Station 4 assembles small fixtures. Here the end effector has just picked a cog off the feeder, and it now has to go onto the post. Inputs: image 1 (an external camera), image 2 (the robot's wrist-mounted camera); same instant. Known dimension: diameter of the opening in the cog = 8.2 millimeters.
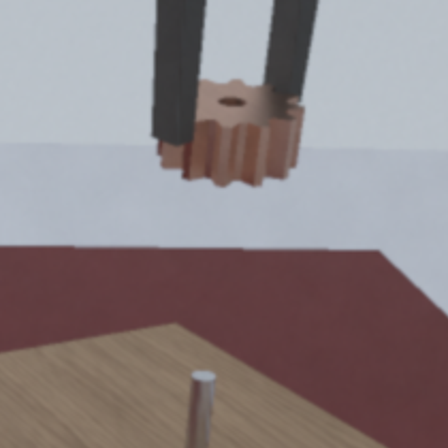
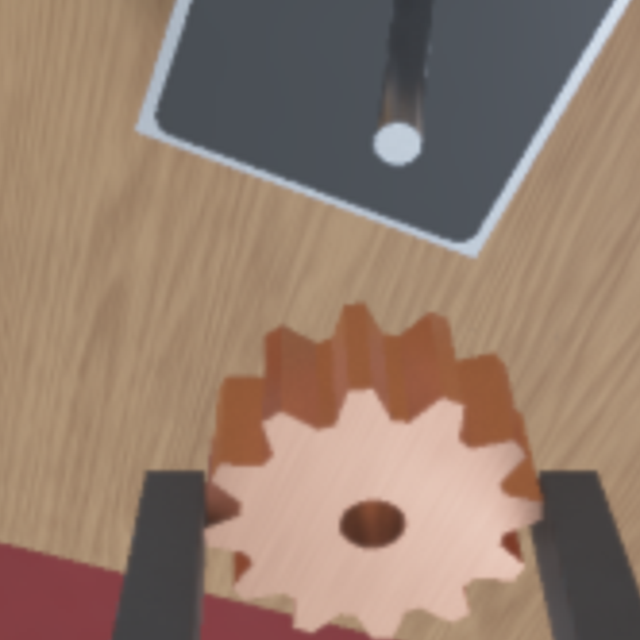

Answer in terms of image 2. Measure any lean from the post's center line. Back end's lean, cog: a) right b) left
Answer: a

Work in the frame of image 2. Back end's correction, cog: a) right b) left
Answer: b

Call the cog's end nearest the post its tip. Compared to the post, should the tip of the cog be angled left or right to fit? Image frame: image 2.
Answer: Right.

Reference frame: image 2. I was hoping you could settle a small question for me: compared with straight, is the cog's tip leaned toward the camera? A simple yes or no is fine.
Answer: No

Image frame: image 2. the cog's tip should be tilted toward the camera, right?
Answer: yes
